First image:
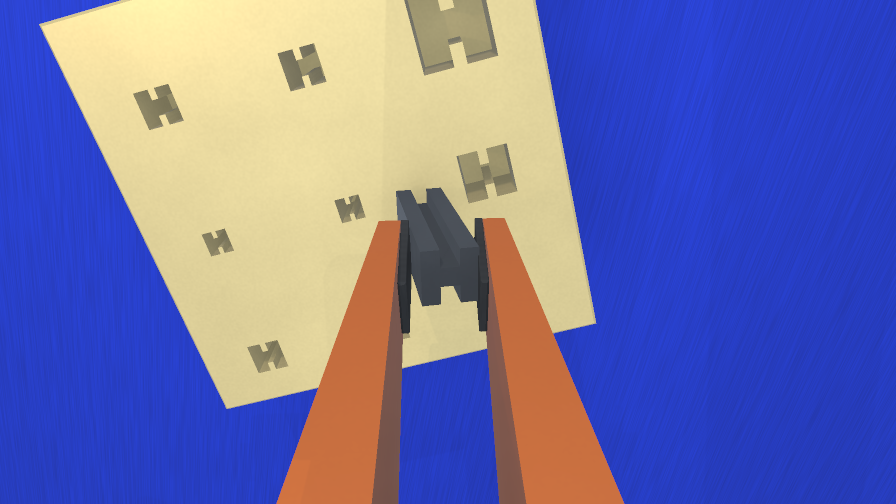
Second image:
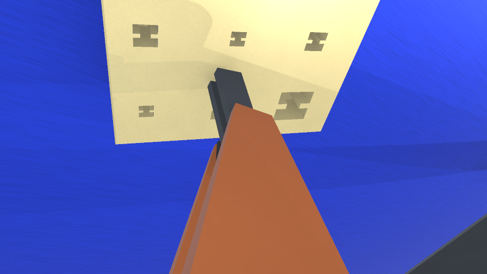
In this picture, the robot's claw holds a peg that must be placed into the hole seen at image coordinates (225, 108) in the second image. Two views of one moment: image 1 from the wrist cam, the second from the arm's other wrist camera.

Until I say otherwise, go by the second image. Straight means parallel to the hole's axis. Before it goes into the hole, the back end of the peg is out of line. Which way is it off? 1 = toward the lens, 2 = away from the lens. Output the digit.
2

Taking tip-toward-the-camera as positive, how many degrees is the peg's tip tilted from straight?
8 degrees

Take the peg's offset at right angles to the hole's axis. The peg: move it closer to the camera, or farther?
Farther

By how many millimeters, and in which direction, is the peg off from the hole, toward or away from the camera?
17.4 mm toward the camera

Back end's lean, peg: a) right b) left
b

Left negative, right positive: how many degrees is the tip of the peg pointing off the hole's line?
5°

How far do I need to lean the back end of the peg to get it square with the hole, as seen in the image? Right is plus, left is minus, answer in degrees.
5°

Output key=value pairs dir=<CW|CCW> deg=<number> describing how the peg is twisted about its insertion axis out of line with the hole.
dir=CW deg=13

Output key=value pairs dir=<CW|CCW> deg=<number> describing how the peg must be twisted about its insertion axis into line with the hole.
dir=CCW deg=13

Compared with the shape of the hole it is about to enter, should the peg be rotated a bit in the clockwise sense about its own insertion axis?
No
